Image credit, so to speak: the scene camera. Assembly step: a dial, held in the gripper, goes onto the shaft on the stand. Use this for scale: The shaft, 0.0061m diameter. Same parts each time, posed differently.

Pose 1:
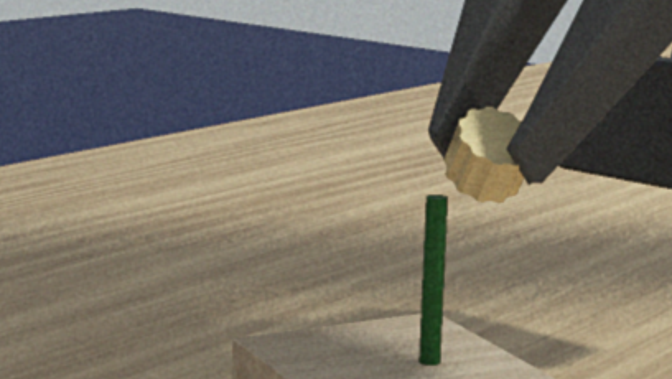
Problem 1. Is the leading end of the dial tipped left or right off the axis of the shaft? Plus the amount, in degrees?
left, 15 degrees
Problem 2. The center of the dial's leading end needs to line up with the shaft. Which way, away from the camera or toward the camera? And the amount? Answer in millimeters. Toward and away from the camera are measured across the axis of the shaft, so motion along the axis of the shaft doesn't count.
toward, 2 mm
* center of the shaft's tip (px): (437, 196)
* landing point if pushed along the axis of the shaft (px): (481, 196)
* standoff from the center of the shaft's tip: 6 mm

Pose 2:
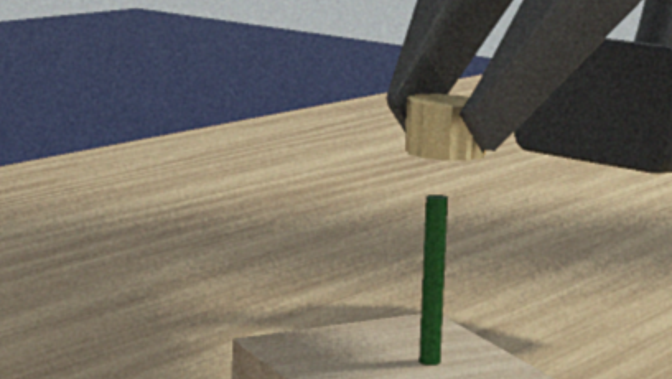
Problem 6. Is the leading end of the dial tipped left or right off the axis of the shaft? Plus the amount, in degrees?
left, 1 degree
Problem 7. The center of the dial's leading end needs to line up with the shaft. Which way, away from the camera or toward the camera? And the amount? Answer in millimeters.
toward, 2 mm
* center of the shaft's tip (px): (437, 196)
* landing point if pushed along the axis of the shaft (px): (443, 194)
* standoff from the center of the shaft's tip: 11 mm

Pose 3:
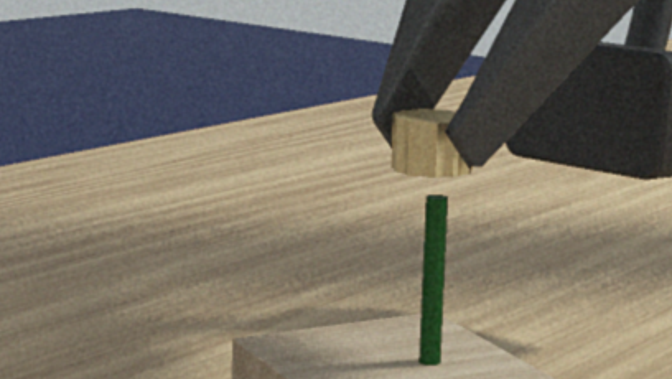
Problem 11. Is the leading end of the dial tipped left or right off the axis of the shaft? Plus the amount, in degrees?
right, 1 degree
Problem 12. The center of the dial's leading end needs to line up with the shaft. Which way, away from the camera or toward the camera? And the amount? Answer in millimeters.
away, 2 mm
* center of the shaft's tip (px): (437, 196)
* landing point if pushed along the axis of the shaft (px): (430, 198)
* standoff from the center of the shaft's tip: 8 mm

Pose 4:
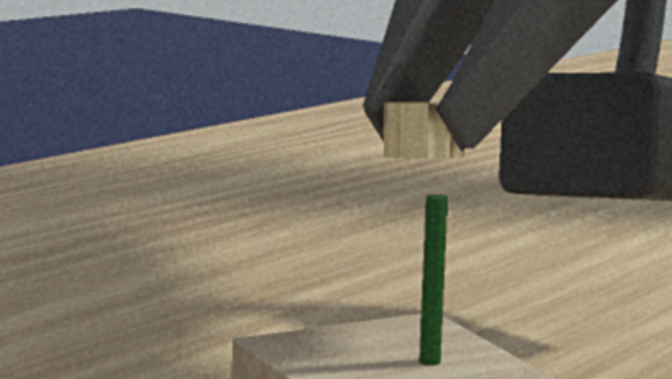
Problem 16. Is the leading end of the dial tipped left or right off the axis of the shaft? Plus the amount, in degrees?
right, 2 degrees
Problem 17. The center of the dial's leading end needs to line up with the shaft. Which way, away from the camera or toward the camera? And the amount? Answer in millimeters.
toward, 1 mm
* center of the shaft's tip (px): (437, 196)
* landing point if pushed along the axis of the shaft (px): (423, 195)
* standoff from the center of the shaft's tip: 10 mm

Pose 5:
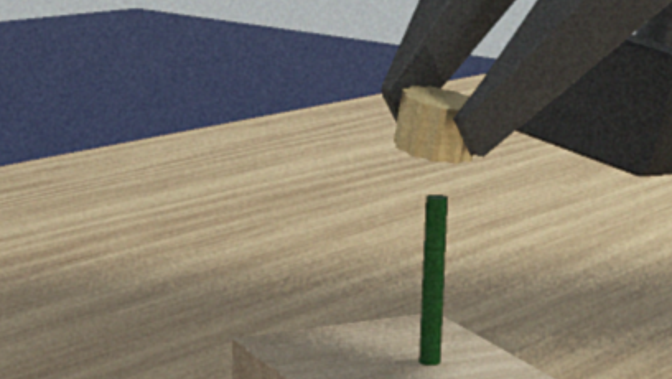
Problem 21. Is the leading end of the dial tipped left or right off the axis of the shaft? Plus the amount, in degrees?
left, 8 degrees
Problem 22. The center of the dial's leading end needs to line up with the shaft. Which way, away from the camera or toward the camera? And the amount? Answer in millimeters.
away, 2 mm
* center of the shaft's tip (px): (437, 196)
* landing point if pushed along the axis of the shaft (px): (431, 198)
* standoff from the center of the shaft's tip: 13 mm

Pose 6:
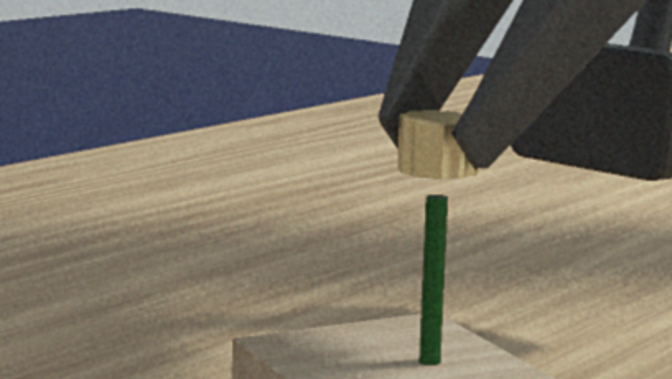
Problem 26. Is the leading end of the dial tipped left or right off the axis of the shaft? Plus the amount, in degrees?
0 degrees
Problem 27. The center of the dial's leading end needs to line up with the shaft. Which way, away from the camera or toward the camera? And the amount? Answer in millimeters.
0 mm
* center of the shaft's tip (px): (437, 196)
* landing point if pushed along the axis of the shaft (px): (437, 196)
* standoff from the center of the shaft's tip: 7 mm

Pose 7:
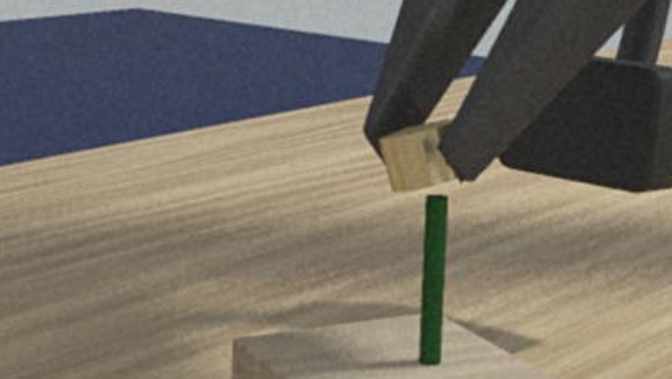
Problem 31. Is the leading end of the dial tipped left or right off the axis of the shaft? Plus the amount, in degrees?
right, 17 degrees
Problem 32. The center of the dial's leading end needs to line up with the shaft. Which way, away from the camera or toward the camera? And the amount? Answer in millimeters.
toward, 3 mm
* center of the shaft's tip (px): (437, 196)
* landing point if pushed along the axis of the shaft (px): (430, 193)
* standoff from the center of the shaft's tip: 3 mm

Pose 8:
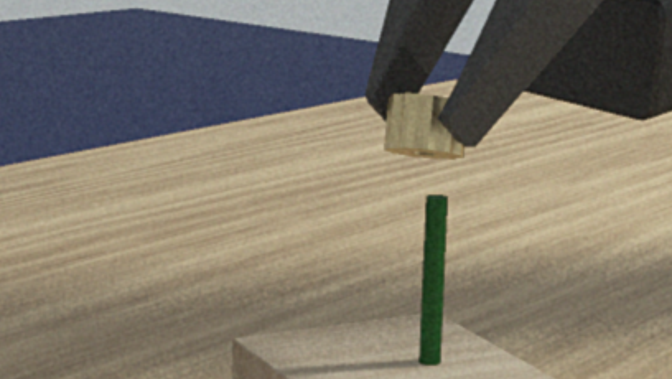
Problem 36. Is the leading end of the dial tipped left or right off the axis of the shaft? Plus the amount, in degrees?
left, 3 degrees
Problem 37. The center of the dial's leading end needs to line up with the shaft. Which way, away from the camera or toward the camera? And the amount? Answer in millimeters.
toward, 3 mm
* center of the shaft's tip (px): (437, 196)
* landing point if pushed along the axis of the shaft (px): (422, 193)
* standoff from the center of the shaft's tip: 11 mm
